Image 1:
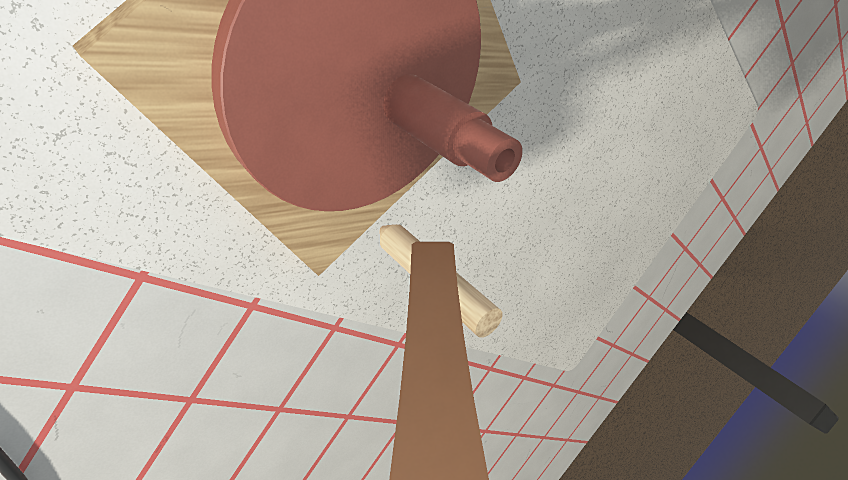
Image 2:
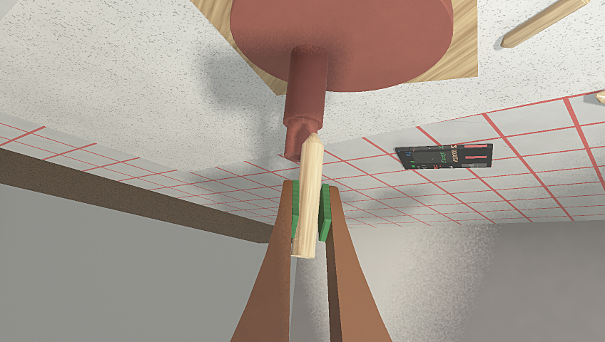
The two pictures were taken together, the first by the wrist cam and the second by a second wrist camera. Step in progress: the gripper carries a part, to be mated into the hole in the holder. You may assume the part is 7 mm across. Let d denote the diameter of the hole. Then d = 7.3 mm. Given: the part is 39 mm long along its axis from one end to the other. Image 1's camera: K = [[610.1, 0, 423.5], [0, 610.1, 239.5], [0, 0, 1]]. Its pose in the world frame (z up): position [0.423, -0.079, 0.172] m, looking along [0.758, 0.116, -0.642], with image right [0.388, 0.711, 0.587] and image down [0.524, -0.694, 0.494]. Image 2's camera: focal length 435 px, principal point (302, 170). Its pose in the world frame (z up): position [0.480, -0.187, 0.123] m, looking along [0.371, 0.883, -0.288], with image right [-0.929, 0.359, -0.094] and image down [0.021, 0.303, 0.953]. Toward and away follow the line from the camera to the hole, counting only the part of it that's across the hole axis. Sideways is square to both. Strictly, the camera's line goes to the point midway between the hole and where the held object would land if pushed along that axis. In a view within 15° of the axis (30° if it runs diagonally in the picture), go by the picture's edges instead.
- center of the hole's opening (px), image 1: (505, 160)
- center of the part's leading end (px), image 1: (382, 228)
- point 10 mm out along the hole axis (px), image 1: (530, 176)
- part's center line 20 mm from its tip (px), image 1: (432, 273)
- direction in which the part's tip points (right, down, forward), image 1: [-0.59, -0.49, 0.64]
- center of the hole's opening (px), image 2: (299, 157)
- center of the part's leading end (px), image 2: (314, 133)
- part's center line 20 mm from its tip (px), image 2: (308, 194)
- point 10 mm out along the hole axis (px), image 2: (297, 180)
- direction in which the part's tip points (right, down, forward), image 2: [0.09, -0.95, 0.29]
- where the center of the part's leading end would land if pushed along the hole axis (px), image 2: (315, 115)
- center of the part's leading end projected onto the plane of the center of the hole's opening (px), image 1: (368, 215)
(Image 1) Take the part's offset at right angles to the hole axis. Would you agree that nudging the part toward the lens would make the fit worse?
Yes
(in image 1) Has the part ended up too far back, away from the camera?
No
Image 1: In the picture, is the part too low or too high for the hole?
It's too low in the picture.
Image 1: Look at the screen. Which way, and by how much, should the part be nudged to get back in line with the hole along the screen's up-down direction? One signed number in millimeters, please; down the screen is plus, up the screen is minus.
-32.4 mm
